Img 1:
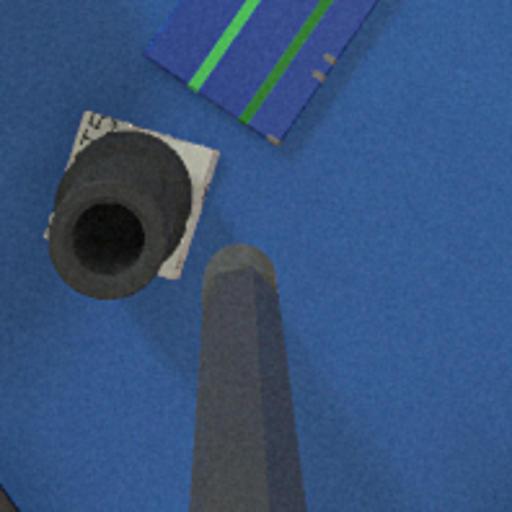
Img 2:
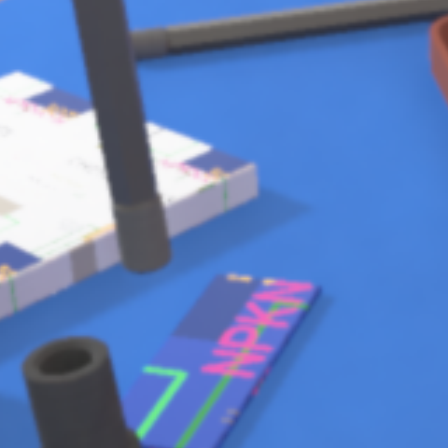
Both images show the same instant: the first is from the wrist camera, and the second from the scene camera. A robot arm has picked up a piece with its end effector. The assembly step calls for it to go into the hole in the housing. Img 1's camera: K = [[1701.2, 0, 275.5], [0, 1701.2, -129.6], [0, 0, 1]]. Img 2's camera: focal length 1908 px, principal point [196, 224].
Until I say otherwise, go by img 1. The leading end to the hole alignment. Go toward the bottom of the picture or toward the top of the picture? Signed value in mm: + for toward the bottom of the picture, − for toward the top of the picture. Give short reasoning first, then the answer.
Leading end at [239, 278], hole at [107, 240]
Gap along the axis ≈ 16.3 mm
Pushed straight in, it lands at [242, 252]
Its miss has a component of 12.2 px toward the bottom of the picture
Scale that way ≈ 6.68 px/mm
Offset = 12.2 / 6.68 = 1.8 mm
So: -1.8

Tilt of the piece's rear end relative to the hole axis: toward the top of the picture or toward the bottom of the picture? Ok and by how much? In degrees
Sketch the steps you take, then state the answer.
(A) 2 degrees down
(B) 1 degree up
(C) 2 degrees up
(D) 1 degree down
Leading end at [239, 278]
50 mm back along its center line: [242, 374]
If it were straight, that would be at [230, 387]
The difference has a component of 12.4 px toward the top of the picture
At about 9.03 px/mm, that's 12.4 / 9.03 = 1.4 mm
Its rear end leans asin(1.4 / 50) = 2° that way, so its leading end points toward the bottom of the picture
So: C

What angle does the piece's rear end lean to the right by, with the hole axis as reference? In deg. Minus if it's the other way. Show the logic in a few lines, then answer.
Leading end at [239, 278]
50 mm back along its center line: [242, 374]
If it were straight, that would be at [230, 387]
The difference has a component of 12.5 px to the right
At about 9.03 px/mm, that's 12.5 / 9.03 = 1.4 mm
Its rear end leans asin(1.4 / 50) = 2° that way, so its leading end points to the left
So: 2
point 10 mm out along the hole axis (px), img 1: [100, 255]
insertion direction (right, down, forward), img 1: [0.00, 0.00, 1.00]
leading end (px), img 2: [148, 264]
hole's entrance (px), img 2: [64, 357]
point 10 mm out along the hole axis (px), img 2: [54, 314]
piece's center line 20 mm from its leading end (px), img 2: [130, 171]
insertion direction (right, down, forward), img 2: [0.18, 0.88, 0.43]
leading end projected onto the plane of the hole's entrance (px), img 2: [163, 334]
